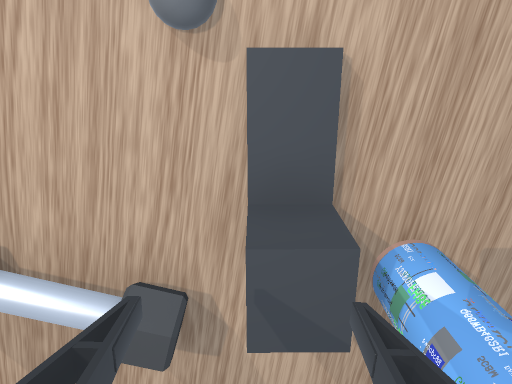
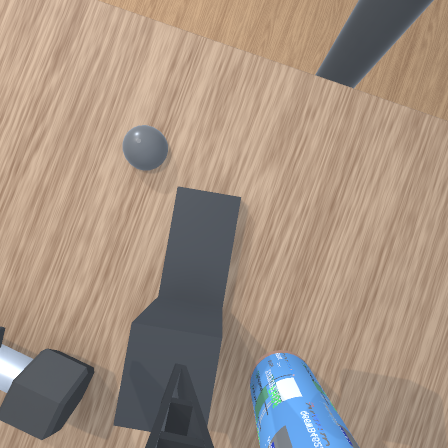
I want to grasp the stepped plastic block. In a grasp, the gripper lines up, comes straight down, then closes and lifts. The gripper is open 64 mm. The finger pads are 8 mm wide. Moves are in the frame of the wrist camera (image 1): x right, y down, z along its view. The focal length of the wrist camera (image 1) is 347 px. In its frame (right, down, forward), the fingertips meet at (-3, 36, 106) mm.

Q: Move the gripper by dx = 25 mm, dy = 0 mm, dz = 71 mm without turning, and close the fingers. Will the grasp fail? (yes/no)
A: no

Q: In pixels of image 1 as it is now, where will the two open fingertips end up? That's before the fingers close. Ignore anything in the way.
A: (235, 259) and (360, 263)

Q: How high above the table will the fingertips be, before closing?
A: 56 mm

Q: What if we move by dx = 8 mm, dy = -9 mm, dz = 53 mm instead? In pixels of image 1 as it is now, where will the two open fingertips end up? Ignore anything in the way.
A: (197, 250) and (337, 254)

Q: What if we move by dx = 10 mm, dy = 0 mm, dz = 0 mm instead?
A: (175, 306) and (384, 312)

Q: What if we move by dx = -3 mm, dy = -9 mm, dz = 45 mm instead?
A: (169, 252) and (316, 256)

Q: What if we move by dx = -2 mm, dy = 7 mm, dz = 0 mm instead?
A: (136, 331) and (345, 336)

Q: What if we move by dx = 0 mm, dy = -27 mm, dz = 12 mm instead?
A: (153, 215) and (341, 220)

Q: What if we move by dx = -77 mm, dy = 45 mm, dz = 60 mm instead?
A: (23, 359) and (157, 362)

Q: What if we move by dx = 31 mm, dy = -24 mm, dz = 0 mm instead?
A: (243, 227) and (450, 233)
